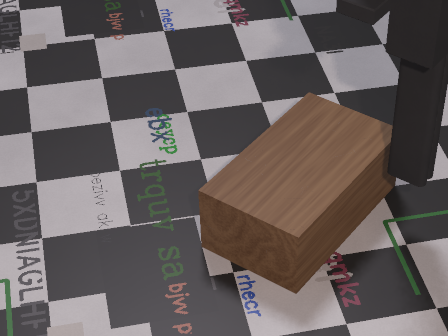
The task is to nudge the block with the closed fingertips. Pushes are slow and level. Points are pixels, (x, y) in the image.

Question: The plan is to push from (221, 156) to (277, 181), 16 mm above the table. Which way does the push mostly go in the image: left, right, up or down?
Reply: right

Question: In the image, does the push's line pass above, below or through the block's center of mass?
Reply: Through it

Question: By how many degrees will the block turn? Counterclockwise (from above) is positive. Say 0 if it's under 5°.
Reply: 0
